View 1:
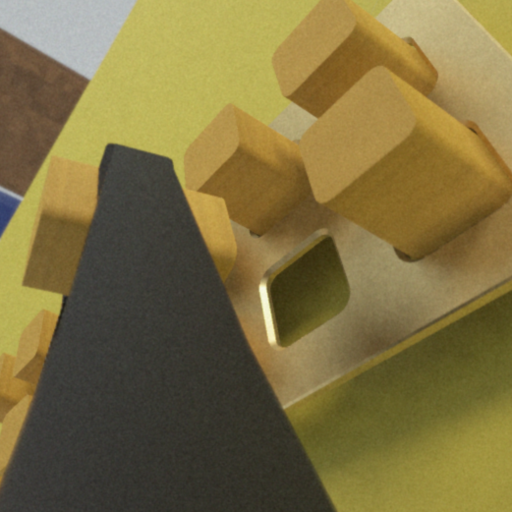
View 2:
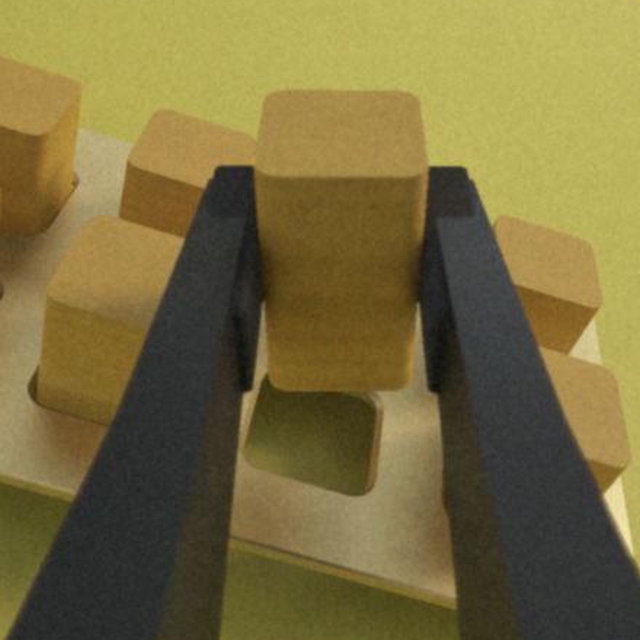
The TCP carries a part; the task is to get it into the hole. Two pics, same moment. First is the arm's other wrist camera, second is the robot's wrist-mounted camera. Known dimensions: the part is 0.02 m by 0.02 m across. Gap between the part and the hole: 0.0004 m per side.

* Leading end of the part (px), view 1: [210, 259]
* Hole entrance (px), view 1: [300, 288]
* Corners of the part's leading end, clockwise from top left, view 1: [222, 192], [239, 255], [197, 329], [187, 263]
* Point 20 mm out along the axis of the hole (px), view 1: [228, 251]
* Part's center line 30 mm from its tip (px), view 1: [65, 226]
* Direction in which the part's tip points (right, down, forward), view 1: [0.96, 0.23, 0.17]
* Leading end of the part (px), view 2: [340, 338]
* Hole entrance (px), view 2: [314, 424]
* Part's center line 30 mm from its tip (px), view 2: [341, 167]
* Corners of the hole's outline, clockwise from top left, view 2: [267, 360], [380, 394], [368, 496], [240, 459]
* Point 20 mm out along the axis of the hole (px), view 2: [348, 344]
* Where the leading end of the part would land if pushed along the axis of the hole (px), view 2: [301, 434]
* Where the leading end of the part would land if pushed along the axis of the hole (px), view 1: [296, 302]
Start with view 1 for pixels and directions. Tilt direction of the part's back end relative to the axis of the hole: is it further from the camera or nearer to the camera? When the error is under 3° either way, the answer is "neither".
Further
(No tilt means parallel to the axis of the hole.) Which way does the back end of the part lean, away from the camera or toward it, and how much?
Away from the camera, 9 degrees.
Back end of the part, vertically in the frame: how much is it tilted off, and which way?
13°, down
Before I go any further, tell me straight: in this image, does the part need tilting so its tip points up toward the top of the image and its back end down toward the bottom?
No
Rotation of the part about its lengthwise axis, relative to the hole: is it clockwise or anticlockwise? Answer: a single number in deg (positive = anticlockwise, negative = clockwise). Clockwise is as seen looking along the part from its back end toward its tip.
7
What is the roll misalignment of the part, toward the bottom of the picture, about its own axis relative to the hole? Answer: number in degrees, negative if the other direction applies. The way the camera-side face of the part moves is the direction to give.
-7
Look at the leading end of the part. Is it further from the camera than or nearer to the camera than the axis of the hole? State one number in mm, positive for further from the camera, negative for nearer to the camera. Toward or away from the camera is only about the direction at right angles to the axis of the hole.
-1
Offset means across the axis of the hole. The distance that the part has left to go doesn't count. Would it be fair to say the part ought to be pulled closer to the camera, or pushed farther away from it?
pushed
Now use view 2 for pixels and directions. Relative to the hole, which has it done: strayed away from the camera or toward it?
toward
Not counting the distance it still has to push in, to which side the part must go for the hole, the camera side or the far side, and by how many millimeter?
To the far side, 3 mm.
